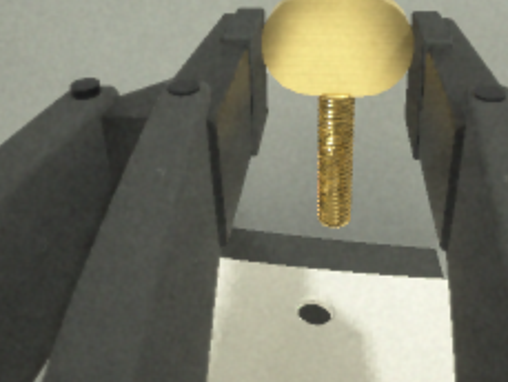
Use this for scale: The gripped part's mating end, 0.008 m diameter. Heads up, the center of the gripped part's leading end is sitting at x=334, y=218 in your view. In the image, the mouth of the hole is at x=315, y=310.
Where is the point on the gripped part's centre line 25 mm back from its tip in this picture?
x=336, y=124

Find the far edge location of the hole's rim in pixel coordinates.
x=318, y=298

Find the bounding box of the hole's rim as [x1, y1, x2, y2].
[298, 297, 332, 322]

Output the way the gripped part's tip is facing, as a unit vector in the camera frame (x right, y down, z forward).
[-0.02, 0.91, 0.41]

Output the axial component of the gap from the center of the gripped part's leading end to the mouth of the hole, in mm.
25.9

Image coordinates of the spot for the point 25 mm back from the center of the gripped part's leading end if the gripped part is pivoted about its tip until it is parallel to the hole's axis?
x=354, y=126

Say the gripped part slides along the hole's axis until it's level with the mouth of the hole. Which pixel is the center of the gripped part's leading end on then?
x=317, y=295

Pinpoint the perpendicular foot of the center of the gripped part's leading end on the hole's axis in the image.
x=332, y=232

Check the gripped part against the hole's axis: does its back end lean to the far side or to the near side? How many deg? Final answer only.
1 degree to the near side

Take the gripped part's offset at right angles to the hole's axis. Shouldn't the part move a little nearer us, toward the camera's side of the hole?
Yes

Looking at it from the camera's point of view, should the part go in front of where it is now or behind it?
front

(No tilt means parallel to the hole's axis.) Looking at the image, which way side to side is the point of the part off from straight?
Right

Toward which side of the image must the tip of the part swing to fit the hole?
Left
